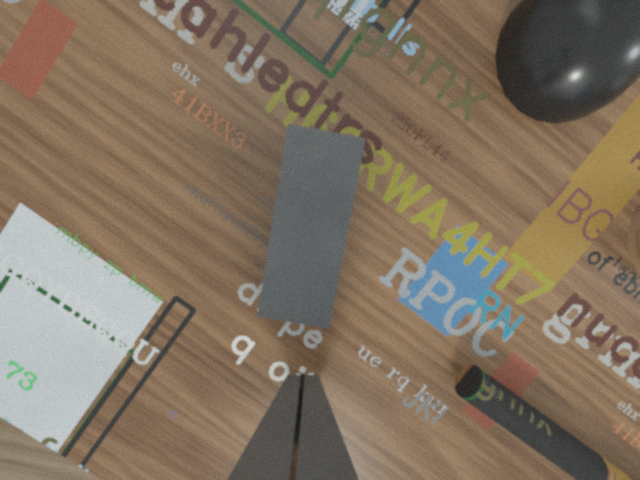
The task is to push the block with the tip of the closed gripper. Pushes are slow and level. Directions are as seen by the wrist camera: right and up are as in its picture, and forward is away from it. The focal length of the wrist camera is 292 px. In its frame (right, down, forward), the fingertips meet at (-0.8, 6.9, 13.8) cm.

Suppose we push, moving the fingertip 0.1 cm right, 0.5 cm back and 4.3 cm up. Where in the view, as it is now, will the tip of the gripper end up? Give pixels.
(305, 297)

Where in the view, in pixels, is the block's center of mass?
(310, 228)

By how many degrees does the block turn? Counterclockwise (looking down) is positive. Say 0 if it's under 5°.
0
